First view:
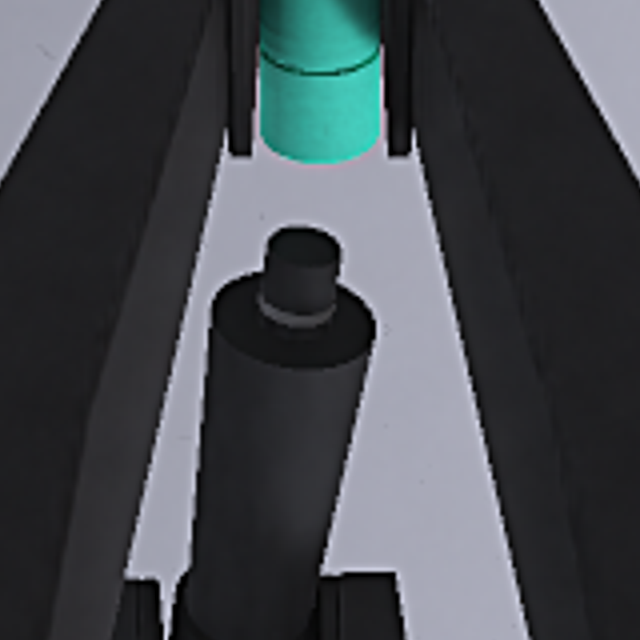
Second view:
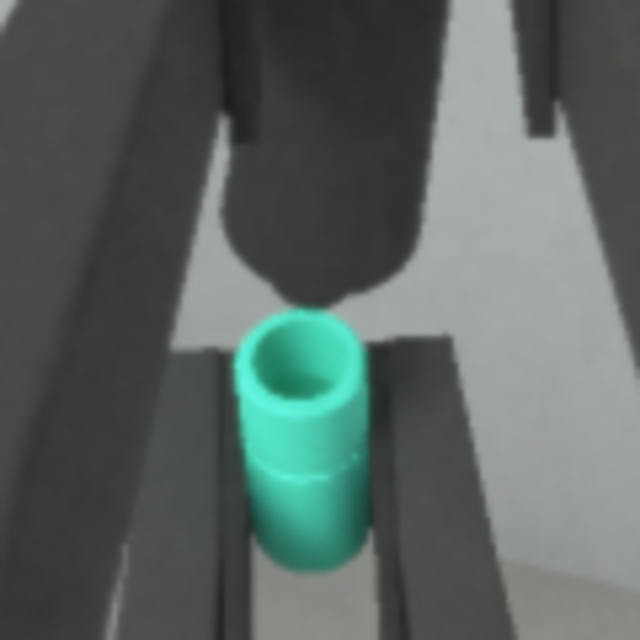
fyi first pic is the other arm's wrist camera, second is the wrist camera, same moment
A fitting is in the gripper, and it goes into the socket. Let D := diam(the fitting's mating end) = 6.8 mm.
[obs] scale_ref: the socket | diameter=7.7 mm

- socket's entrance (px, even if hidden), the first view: [320, 135]
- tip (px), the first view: [305, 246]
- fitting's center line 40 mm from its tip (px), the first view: [249, 598]
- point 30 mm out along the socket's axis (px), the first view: [320, 416]
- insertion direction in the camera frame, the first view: [0.00, -0.92, -0.40]
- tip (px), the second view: [311, 276]
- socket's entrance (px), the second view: [300, 359]
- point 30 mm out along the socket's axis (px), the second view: [281, 112]
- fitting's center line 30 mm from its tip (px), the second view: [353, 13]
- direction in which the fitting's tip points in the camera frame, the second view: [-0.11, 0.71, 0.70]
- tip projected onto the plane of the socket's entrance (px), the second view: [317, 361]
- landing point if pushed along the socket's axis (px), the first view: [304, 137]

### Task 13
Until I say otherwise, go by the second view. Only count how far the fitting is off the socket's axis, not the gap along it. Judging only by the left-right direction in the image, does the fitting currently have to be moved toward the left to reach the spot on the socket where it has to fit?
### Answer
Yes

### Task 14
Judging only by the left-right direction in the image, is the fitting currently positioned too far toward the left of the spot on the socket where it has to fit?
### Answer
No

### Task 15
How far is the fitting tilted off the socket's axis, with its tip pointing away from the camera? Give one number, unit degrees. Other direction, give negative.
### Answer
+1

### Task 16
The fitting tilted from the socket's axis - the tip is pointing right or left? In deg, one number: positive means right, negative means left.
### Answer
-8

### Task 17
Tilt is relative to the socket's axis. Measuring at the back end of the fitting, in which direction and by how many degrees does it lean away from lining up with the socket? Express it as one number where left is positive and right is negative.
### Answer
-8°

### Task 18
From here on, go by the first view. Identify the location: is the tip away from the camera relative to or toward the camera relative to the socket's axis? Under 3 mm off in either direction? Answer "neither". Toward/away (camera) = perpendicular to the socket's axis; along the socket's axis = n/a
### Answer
neither

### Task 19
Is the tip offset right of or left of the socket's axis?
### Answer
left

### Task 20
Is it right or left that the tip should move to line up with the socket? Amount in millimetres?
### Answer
right, 1.3 mm
